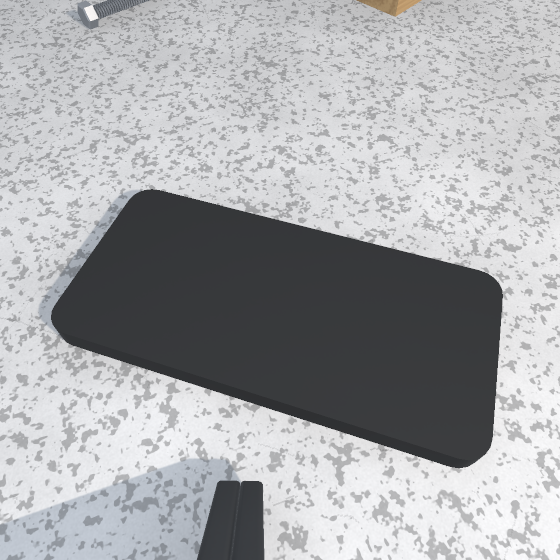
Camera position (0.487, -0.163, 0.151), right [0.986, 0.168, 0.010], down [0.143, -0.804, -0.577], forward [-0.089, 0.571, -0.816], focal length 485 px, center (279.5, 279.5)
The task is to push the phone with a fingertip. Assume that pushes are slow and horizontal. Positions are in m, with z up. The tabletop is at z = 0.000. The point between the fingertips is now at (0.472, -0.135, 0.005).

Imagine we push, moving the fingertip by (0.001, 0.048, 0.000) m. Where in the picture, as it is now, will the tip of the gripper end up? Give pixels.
(274, 345)

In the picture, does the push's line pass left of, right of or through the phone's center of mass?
Through it

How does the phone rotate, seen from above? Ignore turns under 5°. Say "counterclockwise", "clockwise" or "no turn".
no turn

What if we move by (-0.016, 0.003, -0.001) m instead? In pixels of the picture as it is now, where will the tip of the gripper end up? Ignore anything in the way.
(187, 475)

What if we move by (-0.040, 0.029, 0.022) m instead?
(119, 343)
